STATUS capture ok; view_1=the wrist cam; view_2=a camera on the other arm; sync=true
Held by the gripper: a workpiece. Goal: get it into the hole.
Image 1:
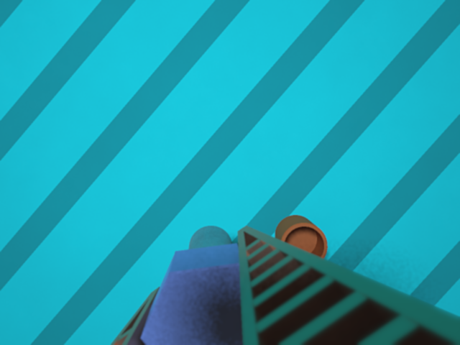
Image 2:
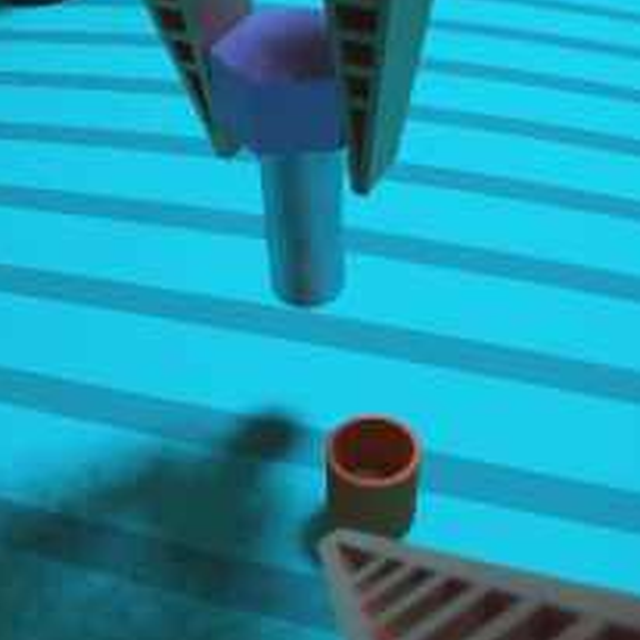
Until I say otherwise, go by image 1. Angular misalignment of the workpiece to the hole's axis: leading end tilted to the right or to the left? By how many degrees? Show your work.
Leading end at (210, 245)
50 mm back along its center line: (212, 292)
If it were straight, that would be at (199, 285)
The difference has a component of 12.5 px to the right
At about 3.29 px/mm, that's 12.5 / 3.29 = 3.8 mm
Its rear end leans asin(3.8 / 50) = 4° that way, so its leading end points to the left
Final answer: Left, 4 degrees
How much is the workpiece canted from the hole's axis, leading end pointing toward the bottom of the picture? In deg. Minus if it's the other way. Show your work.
Leading end at (210, 245)
50 mm back along its center line: (212, 292)
If it were straight, that would be at (199, 285)
The difference has a component of 7.2 px toward the bottom of the picture
At about 3.26 px/mm, that's 7.2 / 3.26 = 2.2 mm
Its rear end leans asin(2.2 / 50) = 3° that way, so its leading end points toward the top of the picture
Final answer: -3
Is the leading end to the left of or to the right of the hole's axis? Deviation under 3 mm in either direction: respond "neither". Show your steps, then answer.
Leading end at (210, 245), hole at (304, 246)
Gap along the axis ≈ 15.3 mm
Pushed straight in, it lands at (212, 238)
Its miss has a component of 91.3 px to the left
Scale that way ≈ 2.07 px/mm
Offset = 91.3 / 2.07 = 44.1 mm
Final answer: Left
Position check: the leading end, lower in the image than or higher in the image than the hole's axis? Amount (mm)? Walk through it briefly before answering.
Leading end at (210, 245), hole at (304, 246)
Gap along the axis ≈ 15.3 mm
Pushed straight in, it lands at (212, 238)
Its miss has a component of 8.0 px toward the top of the picture
Scale that way ≈ 2.05 px/mm
Offset = 8.0 / 2.05 = 3.9 mm
Final answer: Higher, 3.9 mm
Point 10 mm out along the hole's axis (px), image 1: (308, 251)
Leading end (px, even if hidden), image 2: (308, 287)
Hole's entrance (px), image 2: (373, 448)
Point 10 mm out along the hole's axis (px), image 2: (374, 420)
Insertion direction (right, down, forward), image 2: [0.06, 0.68, 0.73]
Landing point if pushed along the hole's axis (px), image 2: (309, 331)
